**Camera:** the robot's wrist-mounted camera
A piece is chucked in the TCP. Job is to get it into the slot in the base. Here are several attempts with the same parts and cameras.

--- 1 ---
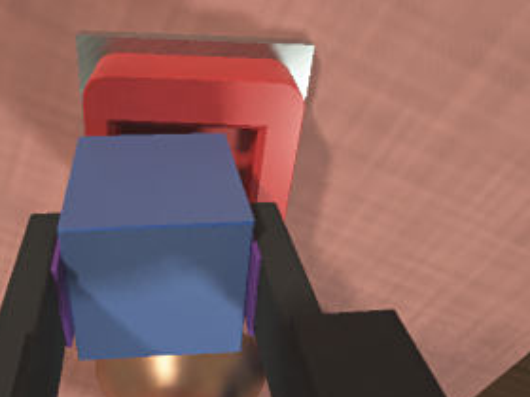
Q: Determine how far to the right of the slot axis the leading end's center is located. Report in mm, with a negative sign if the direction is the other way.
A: -8.5
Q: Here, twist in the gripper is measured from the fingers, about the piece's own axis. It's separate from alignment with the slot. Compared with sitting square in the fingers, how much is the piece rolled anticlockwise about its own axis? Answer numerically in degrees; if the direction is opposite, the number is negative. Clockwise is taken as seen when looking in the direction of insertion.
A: -1
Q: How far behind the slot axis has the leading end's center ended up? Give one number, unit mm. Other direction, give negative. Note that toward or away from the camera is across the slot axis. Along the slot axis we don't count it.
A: -0.1
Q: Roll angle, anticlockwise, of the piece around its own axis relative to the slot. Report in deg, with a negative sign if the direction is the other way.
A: +2
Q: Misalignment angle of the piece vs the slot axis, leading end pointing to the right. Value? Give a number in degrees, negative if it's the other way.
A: -5

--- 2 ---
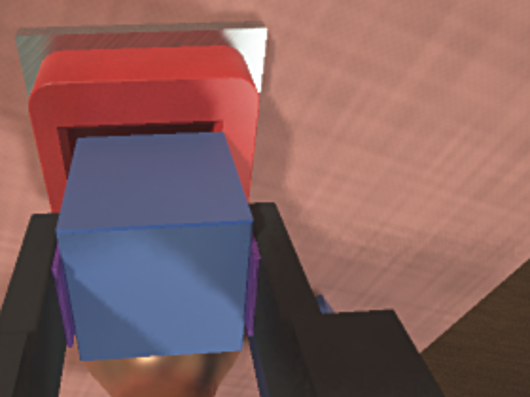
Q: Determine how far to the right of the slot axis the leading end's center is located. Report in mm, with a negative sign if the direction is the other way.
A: +2.6
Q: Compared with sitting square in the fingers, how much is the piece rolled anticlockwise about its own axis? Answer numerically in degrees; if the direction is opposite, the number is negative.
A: 0
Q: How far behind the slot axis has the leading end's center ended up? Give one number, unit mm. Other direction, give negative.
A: +0.7
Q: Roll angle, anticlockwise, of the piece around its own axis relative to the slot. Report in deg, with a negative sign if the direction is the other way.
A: 0
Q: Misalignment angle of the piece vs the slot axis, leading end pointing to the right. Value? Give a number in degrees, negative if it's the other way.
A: 0

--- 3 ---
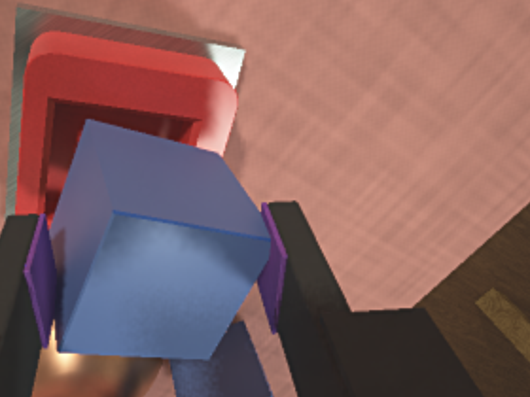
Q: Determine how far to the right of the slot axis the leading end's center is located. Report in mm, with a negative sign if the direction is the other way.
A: +3.6
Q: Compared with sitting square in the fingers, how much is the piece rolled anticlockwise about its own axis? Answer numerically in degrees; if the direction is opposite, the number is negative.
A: -24
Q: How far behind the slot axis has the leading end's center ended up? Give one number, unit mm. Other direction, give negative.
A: +1.1
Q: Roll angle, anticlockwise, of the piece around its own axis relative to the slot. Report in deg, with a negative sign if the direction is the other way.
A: -10
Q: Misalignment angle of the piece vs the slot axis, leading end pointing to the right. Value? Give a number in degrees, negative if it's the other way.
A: -6

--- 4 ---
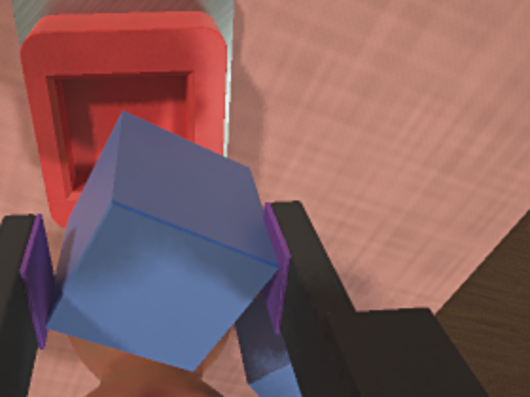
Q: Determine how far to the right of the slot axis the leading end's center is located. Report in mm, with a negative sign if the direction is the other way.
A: +9.1
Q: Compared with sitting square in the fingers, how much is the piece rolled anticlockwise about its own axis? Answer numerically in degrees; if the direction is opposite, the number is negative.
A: -29
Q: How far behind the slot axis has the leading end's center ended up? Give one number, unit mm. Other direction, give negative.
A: +6.0
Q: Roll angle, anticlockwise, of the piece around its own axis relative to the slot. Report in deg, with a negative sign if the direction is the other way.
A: -29
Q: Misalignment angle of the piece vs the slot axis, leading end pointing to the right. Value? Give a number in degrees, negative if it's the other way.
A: +1

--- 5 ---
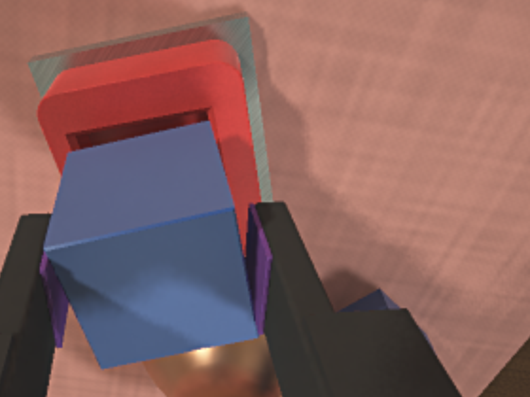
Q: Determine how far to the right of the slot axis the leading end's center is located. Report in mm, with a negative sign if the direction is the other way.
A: +0.4
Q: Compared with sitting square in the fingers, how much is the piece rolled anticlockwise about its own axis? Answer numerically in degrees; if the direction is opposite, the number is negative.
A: +11
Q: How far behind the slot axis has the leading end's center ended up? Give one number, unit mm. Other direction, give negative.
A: -2.9
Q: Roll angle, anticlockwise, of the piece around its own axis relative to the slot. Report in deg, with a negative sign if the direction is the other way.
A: 0
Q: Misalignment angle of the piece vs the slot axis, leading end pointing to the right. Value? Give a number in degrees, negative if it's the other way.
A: -6

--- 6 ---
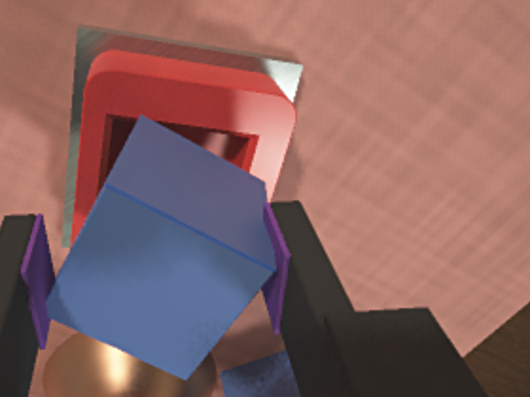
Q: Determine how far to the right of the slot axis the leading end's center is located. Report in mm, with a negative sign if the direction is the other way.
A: -0.4
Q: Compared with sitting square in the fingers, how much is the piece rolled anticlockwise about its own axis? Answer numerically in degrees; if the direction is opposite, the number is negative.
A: -29
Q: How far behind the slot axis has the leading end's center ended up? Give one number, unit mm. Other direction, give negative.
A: 0.0
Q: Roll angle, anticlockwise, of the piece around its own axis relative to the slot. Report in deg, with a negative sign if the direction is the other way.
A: -18
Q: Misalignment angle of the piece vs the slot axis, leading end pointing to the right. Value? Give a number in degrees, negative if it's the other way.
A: +10

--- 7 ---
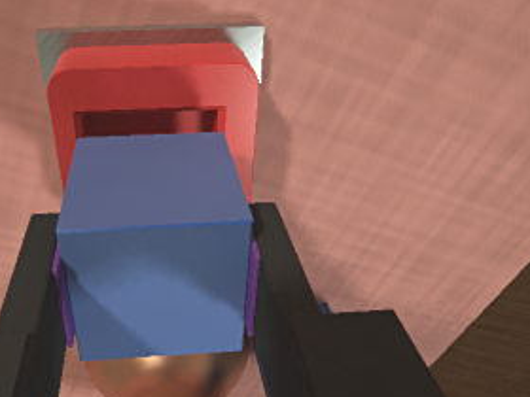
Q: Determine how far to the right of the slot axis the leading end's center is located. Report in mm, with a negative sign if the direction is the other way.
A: 0.0
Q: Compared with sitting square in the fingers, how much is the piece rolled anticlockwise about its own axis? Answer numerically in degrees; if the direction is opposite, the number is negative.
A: 0
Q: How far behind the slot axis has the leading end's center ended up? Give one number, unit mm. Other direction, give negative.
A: 0.0
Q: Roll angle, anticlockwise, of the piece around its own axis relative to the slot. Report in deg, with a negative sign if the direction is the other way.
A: 0
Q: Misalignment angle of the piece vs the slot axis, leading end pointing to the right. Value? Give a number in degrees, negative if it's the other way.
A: 0

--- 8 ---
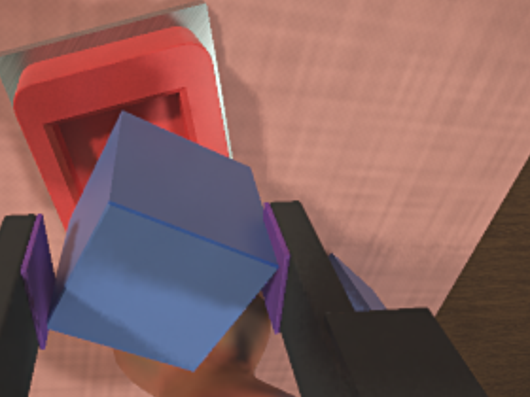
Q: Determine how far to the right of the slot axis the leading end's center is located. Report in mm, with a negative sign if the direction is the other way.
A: +5.4
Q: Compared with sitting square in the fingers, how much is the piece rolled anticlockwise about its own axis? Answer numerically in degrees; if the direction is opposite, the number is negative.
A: -28
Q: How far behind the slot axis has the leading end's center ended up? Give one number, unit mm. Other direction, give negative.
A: -0.6
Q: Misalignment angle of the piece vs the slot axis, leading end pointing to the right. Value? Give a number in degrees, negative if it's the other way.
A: +8
